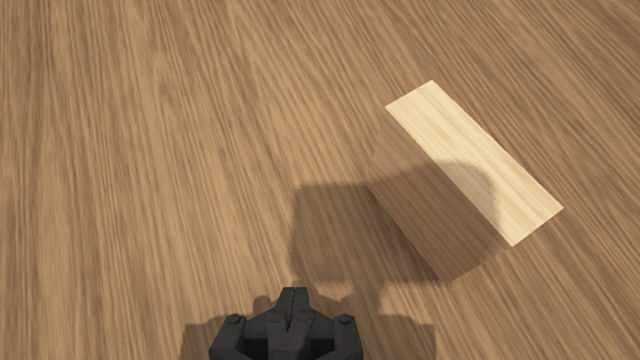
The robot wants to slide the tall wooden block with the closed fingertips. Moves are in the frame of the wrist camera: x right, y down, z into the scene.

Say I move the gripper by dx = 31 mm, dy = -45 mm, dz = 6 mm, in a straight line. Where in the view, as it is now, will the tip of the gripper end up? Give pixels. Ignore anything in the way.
(363, 205)

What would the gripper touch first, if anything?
The tall wooden block

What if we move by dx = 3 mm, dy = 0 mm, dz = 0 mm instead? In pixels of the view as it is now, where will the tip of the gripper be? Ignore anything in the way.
(303, 308)

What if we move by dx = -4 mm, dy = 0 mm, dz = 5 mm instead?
(287, 304)

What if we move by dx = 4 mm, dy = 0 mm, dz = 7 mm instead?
(305, 302)
